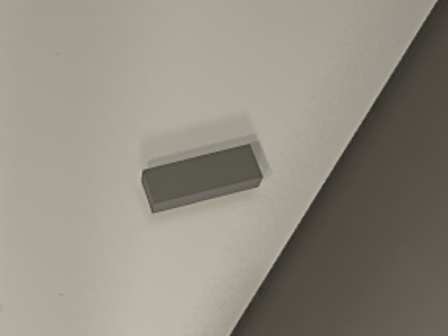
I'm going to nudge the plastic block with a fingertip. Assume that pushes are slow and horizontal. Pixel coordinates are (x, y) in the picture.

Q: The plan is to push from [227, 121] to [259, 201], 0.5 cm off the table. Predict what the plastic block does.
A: It slides, and turns clockwise by about 50° (seen from above).
